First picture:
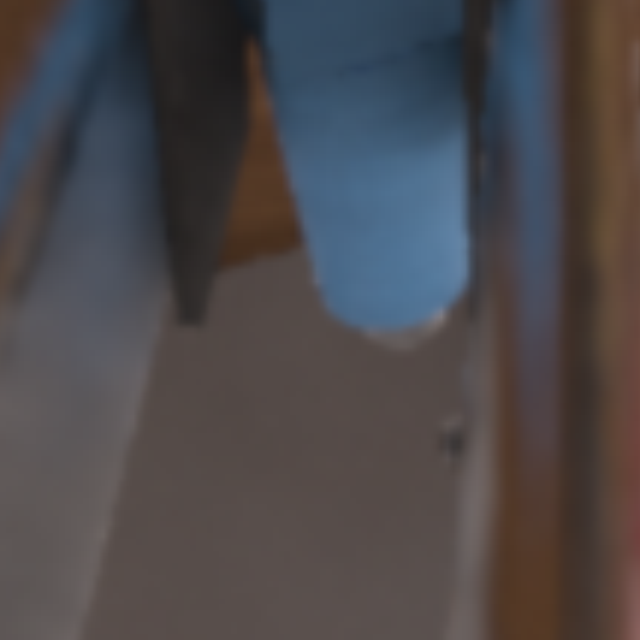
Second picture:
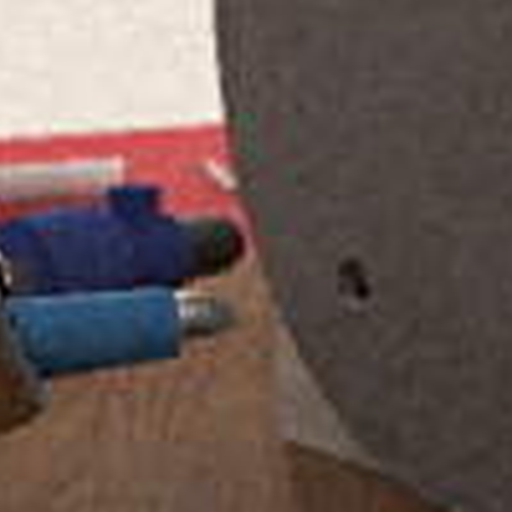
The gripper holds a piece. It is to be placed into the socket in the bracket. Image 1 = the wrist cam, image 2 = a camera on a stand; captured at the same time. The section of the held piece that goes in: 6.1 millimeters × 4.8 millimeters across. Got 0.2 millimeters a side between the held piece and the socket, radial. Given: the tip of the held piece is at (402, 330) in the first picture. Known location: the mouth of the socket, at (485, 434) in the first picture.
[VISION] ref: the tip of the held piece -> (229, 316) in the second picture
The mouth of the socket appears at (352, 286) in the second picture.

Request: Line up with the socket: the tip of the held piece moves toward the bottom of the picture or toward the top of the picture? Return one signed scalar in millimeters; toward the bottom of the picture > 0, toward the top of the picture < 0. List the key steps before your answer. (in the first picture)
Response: Tip at (402, 330), socket at (485, 434)
Gap along the axis ≈ 16.5 mm
Pushed straight in, it lands at (471, 424)
Its miss has a component of 10.8 px toward the top of the picture
Scale that way ≈ 12.38 px/mm
Offset = 10.8 / 12.38 = 0.9 mm
=> 0.9

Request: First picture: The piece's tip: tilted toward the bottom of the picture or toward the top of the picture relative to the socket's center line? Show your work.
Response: Tip at (402, 330)
30 mm back along its center line: (364, 49)
If it were straight, that would be at (240, 104)
The difference has a component of 52.8 px toward the top of the picture
At about 14.93 px/mm, that's 52.8 / 14.93 = 3.5 mm
Its back end leans asin(3.5 / 30) = 7° that way, so its tip points toward the bottom of the picture
=> down

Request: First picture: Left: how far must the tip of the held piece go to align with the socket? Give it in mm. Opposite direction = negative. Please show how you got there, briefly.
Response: Tip at (402, 330), socket at (485, 434)
Gap along the axis ≈ 16.5 mm
Pushed straight in, it lands at (471, 424)
Its miss has a component of 14.9 px left
Scale that way ≈ 13.3 px/mm
Offset = 14.9 / 13.3 = 1.1 mm
=> -1.1

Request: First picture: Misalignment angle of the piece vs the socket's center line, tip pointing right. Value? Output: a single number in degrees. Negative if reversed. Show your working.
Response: Tip at (402, 330)
30 mm back along its center line: (364, 49)
If it were straight, that would be at (240, 104)
The difference has a component of 113.4 px right
At about 16.71 px/mm, that's 113.4 / 16.71 = 6.8 mm
Its back end leans asin(6.8 / 30) = 13° that way, so its tip points left
=> -13
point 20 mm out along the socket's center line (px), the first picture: (401, 318)
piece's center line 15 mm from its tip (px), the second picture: (100, 331)
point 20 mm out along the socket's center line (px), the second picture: (198, 308)
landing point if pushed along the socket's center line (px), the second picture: (356, 298)
